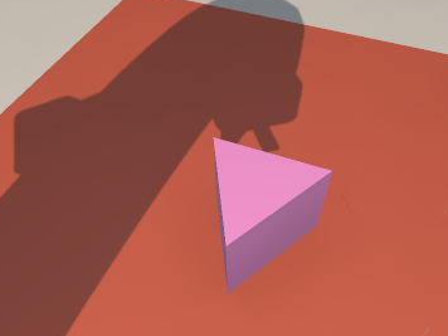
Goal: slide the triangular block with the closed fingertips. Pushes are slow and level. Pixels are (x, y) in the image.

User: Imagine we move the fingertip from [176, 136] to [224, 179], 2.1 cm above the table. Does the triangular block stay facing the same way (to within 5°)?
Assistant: Yes.
